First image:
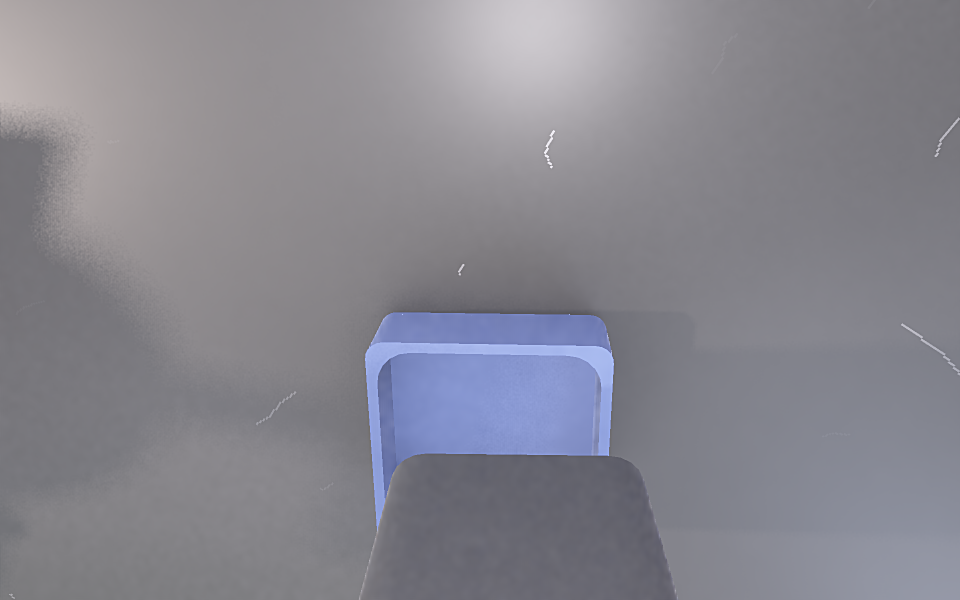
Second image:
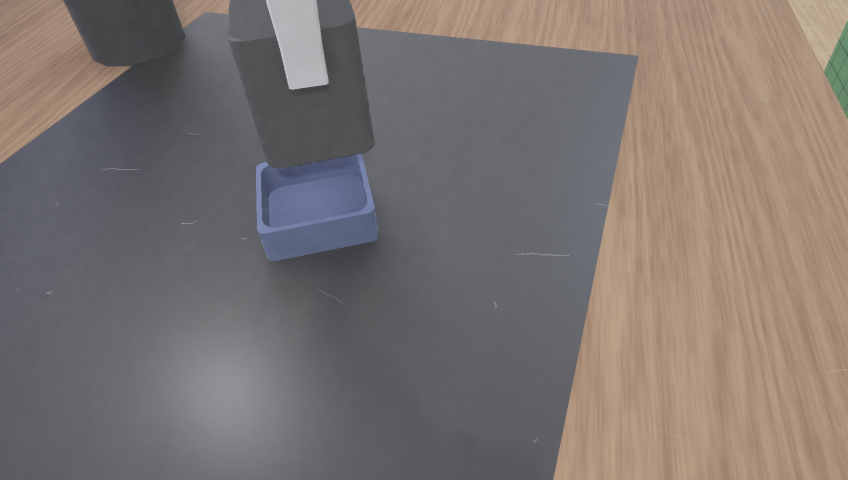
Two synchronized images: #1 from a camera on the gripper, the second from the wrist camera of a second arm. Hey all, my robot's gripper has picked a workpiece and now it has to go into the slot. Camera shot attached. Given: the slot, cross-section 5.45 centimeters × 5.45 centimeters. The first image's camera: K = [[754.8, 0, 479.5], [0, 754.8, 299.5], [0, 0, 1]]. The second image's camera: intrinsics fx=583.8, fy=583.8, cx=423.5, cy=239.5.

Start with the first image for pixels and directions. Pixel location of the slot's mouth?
[488, 453]
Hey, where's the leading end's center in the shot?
[516, 557]
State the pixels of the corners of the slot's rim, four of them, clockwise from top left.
[375, 352], [603, 356], [593, 546], [387, 539]
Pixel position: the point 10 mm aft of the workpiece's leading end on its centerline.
[516, 589]
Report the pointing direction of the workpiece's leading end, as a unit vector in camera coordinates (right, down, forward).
[0.04, -0.34, 0.94]
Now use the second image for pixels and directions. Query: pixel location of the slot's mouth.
[312, 186]
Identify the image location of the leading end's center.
[318, 132]
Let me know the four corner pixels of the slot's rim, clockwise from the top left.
[260, 165], [355, 148], [369, 209], [262, 230]
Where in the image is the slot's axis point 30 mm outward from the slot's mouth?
[300, 140]
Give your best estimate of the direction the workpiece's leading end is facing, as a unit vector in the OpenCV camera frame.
[0.07, 0.72, 0.69]
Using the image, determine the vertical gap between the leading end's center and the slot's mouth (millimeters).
27.6
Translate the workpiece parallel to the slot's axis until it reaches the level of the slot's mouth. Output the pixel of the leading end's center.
[328, 174]
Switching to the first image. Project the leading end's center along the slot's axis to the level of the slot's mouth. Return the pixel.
[518, 485]
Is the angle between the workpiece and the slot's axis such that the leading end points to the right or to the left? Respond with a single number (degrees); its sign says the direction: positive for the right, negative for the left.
-2
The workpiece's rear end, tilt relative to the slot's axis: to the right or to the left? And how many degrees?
2° right
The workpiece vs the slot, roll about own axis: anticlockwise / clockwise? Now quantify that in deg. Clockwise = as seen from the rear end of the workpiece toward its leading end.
0°
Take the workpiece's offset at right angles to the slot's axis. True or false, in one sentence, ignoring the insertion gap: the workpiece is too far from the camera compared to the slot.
True, it is too far from the camera.
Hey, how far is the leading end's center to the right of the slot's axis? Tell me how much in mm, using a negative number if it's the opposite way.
8.1
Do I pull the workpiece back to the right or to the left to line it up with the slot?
left
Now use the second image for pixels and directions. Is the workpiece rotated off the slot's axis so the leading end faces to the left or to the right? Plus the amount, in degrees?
0°
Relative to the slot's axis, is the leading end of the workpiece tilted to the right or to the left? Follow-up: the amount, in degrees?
0°
